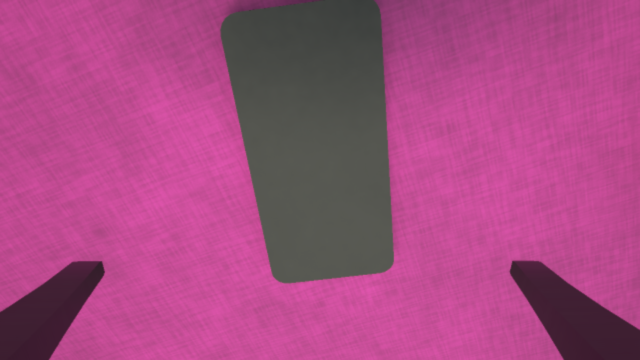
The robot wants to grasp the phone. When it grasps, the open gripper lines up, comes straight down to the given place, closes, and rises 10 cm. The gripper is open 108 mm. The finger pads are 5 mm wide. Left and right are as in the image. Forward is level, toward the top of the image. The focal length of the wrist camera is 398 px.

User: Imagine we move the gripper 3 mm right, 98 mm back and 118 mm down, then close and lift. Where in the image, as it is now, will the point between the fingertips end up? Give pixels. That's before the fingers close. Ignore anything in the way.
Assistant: (317, 278)

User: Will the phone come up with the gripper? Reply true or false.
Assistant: false
